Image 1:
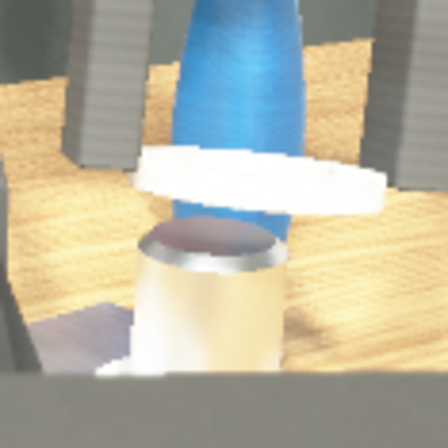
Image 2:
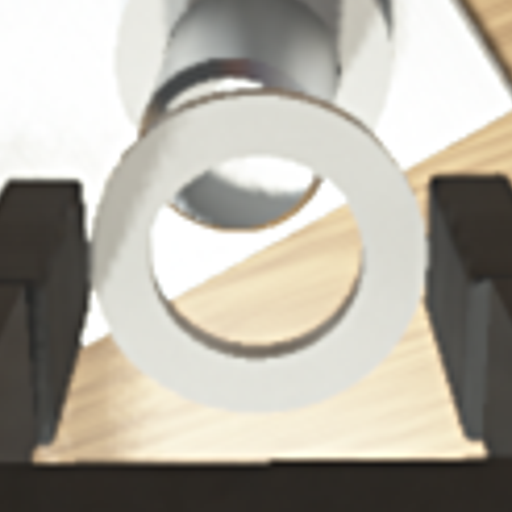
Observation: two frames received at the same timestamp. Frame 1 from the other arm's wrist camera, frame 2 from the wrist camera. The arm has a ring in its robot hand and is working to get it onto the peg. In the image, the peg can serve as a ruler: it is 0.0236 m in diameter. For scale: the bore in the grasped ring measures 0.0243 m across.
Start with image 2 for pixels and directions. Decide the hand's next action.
Swing the ring's rear end 3.1° left and 9.5° farther from the camera, pivoting on its leading end. Shift the ring 5.0 mm left and 6.6 mm closer to the camera. Then slide it straight on.

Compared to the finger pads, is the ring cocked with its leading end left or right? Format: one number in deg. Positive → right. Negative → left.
0.0
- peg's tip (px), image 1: [212, 235]
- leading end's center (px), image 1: [252, 194]
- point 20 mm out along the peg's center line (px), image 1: [220, 113]
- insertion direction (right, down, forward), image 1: [0.00, 0.96, 0.29]
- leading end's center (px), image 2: [257, 248]
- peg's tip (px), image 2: [232, 156]
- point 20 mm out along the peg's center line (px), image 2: [214, 234]
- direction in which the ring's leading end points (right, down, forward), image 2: [0.00, -0.36, 0.93]
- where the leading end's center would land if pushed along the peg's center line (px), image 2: [263, 212]
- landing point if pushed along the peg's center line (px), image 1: [248, 250]
